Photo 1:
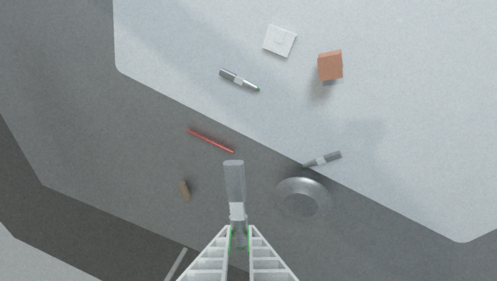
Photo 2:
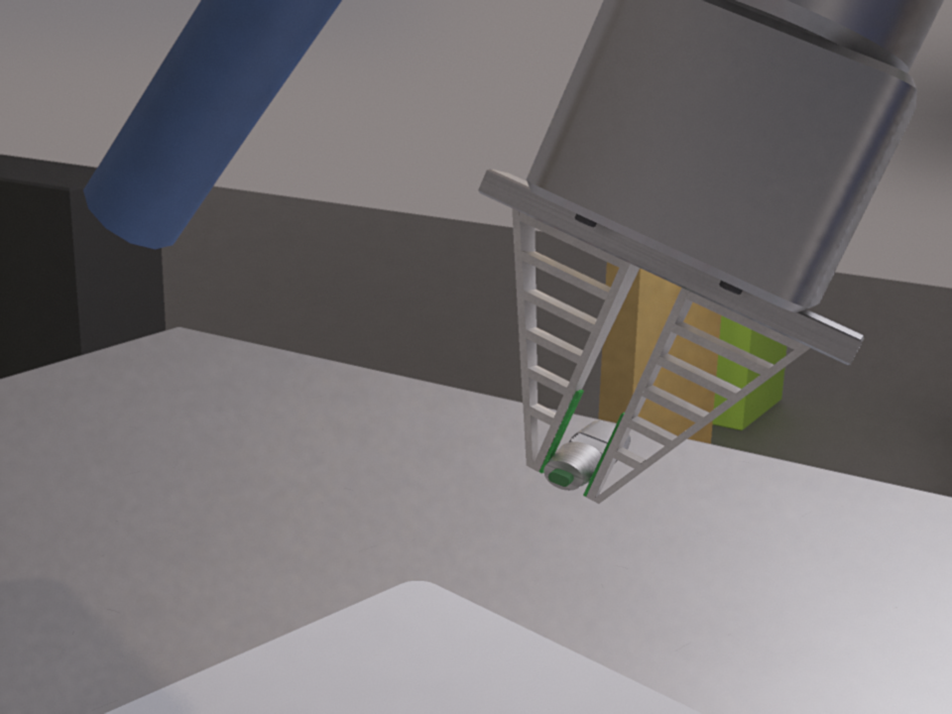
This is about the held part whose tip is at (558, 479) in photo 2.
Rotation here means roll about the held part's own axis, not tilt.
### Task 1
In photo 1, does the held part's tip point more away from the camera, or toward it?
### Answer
away
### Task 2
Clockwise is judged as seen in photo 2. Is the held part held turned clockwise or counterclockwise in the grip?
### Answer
counterclockwise
